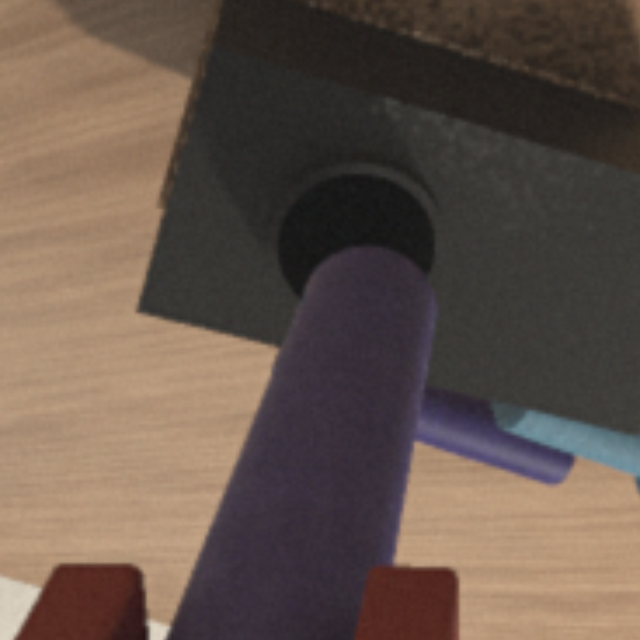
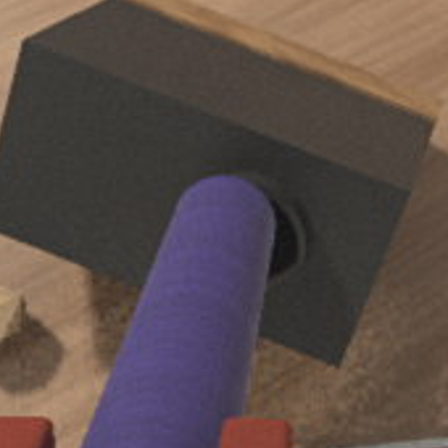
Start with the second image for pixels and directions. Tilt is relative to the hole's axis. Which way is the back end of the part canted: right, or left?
It's canted right.
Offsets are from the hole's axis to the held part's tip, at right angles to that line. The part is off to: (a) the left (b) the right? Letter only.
a
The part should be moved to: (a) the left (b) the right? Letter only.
b
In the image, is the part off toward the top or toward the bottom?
Top
